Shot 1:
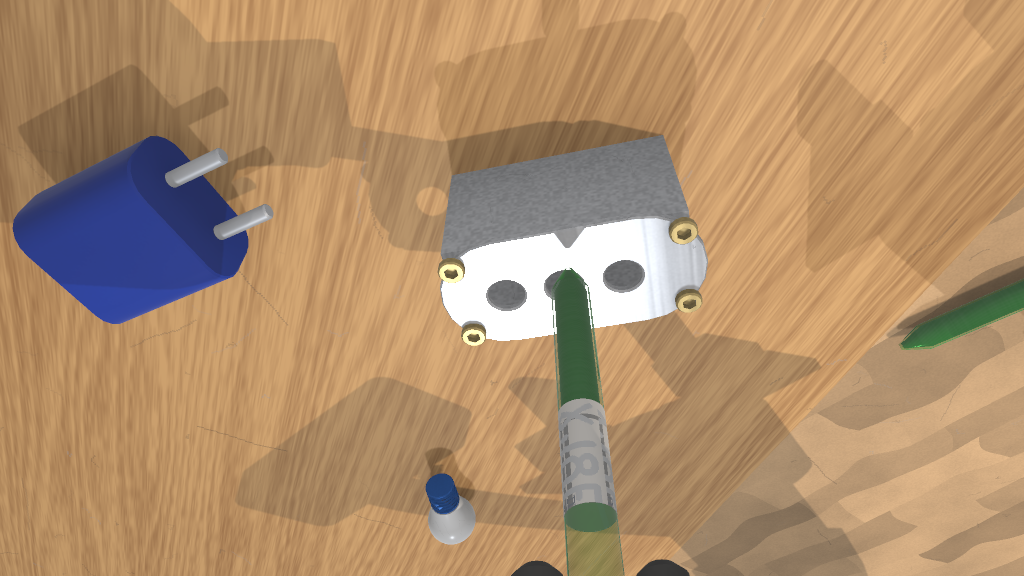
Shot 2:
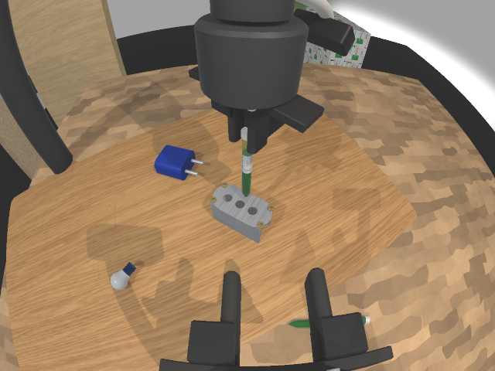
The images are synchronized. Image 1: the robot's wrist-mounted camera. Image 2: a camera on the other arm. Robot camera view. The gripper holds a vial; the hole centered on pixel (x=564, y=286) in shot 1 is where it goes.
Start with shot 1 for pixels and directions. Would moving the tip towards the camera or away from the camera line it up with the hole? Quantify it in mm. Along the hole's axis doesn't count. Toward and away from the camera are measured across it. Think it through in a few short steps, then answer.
Shot 1: tip at (568, 270), hole at (564, 286)
Shot 2: tip at (246, 196), hole at (239, 203)
Let g be the gap along the axis, d the offset away from shot 1's camera, and s the offset to the right in shot 1
s ≈ 1.3 mm
In shot 1 it looks -3.6 mm out along the axis: 0.64 g + 0.77 d = -3.6
In shot 2 it looks 7.7 mm out along the axis: 0.5 g - 0.68 d - 0.53 s = 7.7
Solving: g = 4.9 mm, d = -8.7 mm
Answer: 8.7 mm away
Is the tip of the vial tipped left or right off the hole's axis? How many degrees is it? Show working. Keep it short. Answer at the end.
Tip at (568, 270)
50 mm back along its center line: (583, 441)
If it were straight, that would be at (583, 441)
The difference has a component of 0.0 px left
At about 5.51 px/mm, that's 0.0 / 5.51 = 0.0 mm
Its back end leans asin(0.0 / 50) = 0° that way
Answer: 0°
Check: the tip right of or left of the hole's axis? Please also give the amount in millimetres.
1.3 mm right
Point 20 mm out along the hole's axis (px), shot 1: (568, 342)
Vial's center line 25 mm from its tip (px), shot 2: (246, 182)
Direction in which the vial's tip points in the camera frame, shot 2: [-0.02, 0.57, 0.82]
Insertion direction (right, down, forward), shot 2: [-0.02, 0.57, 0.82]
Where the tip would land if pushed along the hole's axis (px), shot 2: (246, 198)
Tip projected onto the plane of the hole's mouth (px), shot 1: (567, 258)
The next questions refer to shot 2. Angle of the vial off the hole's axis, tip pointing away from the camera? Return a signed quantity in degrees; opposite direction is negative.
0
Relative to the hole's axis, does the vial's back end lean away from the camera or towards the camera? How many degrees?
0°
